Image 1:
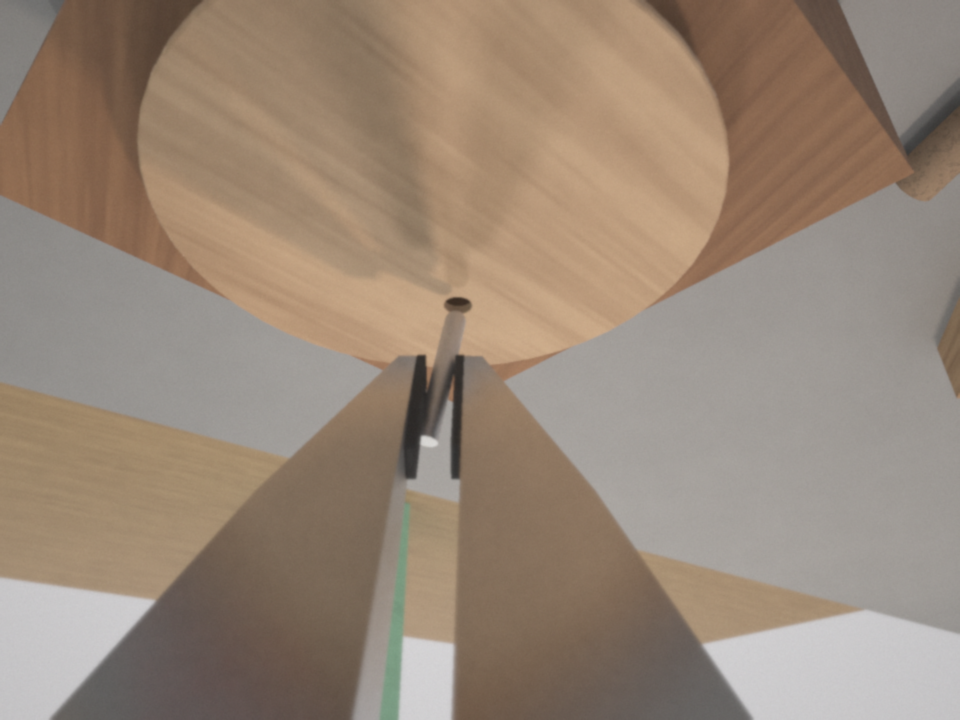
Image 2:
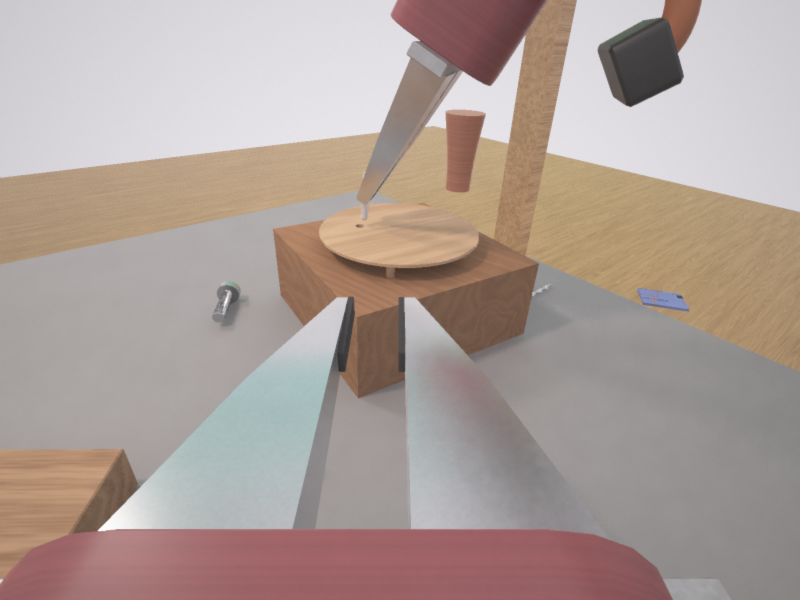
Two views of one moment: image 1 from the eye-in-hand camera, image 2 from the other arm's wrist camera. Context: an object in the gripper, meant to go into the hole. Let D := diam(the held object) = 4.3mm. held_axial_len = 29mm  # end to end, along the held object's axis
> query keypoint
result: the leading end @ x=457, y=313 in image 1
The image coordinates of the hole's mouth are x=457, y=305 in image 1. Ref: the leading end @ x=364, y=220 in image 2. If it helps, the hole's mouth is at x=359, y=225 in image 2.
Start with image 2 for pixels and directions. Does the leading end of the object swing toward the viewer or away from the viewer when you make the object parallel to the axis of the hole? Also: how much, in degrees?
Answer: 10° away
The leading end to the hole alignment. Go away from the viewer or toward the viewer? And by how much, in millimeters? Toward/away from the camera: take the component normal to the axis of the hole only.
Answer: 1.0 mm away
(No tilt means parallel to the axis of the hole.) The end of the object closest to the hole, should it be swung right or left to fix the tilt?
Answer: It should be swung right.
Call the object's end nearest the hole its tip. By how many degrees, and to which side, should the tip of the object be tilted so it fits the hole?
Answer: 3° to the right
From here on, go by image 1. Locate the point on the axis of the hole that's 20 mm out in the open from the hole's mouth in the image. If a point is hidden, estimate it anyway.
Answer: x=456, y=388
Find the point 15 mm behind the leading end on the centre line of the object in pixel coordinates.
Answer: x=442, y=375
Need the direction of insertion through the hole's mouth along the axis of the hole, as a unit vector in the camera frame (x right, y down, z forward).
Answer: [0.00, -0.85, 0.53]
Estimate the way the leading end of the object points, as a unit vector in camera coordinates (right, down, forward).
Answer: [0.18, -0.83, 0.53]
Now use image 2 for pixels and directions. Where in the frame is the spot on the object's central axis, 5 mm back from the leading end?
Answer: x=364, y=212
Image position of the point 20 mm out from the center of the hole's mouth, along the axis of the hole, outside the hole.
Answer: x=359, y=195
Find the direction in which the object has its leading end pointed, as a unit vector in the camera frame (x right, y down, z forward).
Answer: [-0.08, 0.93, 0.36]
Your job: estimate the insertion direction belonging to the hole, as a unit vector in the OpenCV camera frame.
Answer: [-0.04, 0.86, 0.52]
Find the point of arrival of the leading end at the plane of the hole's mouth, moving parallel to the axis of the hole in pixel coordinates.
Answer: x=364, y=226
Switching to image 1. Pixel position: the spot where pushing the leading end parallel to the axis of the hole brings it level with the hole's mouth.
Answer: x=457, y=297
